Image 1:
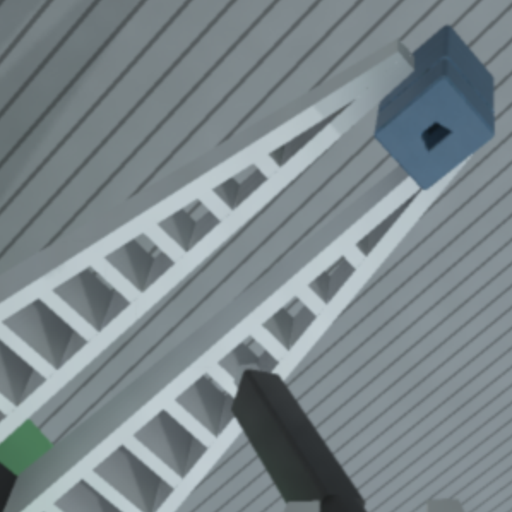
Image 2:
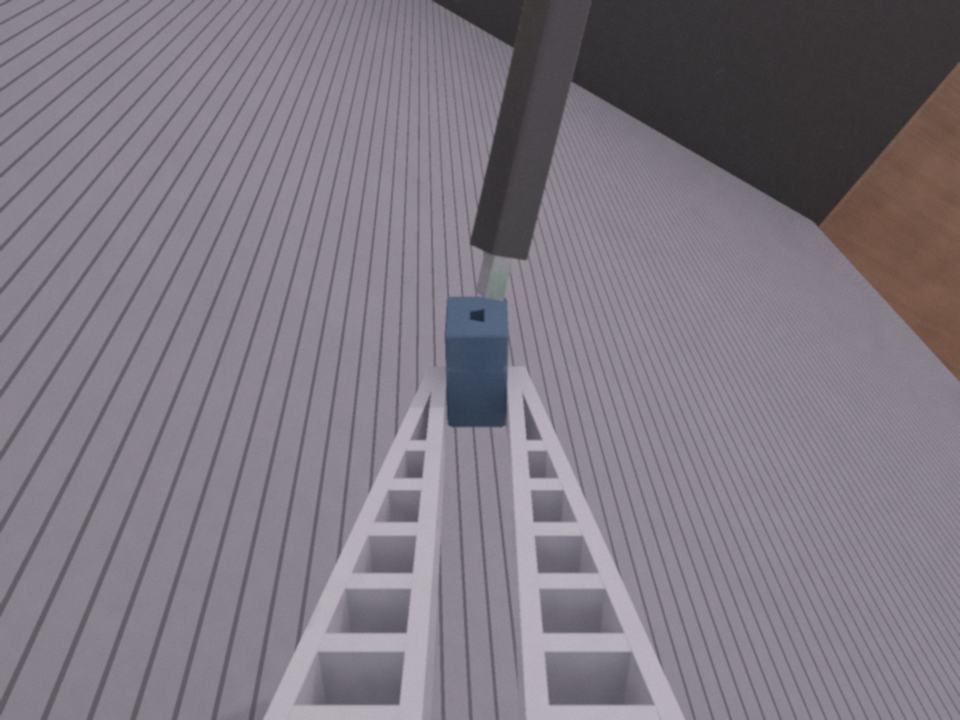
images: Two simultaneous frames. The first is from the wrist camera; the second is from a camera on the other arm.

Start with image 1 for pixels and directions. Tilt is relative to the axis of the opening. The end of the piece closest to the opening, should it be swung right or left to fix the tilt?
It should be swung right.
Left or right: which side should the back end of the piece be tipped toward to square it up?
Left
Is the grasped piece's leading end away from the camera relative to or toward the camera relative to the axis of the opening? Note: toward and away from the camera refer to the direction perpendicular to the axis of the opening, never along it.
Away
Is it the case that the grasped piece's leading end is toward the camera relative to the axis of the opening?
No
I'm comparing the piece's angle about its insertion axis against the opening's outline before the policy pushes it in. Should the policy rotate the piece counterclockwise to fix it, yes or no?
No.
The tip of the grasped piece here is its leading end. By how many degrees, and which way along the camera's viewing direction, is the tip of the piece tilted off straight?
9° away from the camera
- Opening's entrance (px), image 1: (434, 135)
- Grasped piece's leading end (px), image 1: (243, 374)
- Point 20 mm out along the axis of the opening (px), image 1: (429, 192)
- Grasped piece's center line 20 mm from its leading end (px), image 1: (285, 440)
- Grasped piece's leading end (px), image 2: (487, 295)
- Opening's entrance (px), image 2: (476, 315)
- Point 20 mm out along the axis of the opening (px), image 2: (476, 222)
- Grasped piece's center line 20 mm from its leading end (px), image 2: (522, 149)
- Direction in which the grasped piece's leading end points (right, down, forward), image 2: [-0.22, 0.94, 0.26]
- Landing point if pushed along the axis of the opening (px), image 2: (486, 443)
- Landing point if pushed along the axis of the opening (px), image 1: (267, 284)
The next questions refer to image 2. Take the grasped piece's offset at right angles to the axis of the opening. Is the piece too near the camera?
Yes
